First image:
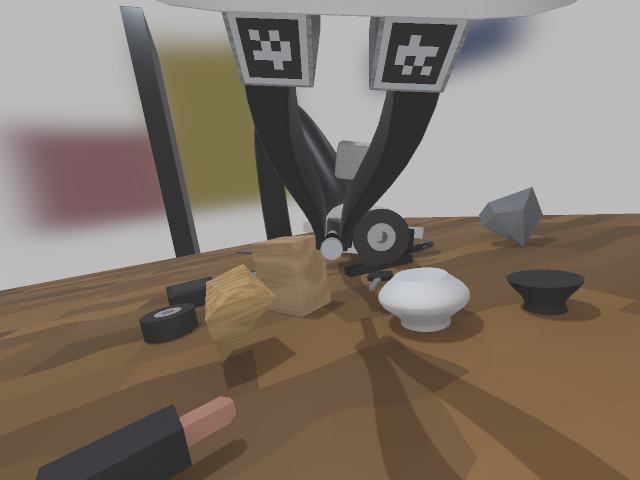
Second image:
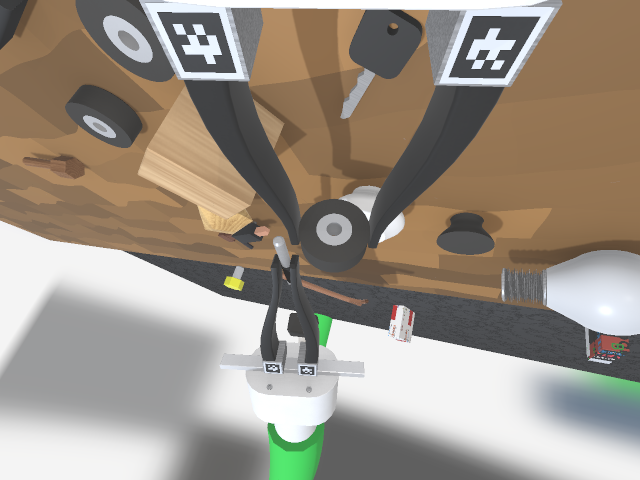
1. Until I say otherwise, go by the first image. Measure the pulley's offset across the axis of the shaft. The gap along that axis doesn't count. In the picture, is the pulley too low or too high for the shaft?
It's too low in the picture.
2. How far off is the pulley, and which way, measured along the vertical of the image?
1.2 mm toward the bottom
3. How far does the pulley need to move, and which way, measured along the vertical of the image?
1.2 mm toward the top
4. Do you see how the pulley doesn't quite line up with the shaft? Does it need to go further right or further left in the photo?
It needs to go further left.
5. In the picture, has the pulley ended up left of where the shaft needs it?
No
